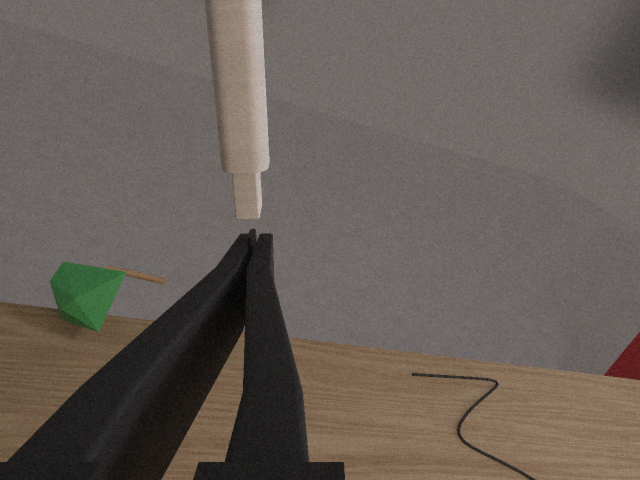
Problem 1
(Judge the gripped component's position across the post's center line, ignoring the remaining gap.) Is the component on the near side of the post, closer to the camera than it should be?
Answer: Yes

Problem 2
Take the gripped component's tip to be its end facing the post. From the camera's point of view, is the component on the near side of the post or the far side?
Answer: The near side.

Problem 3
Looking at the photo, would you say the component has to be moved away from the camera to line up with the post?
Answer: Yes
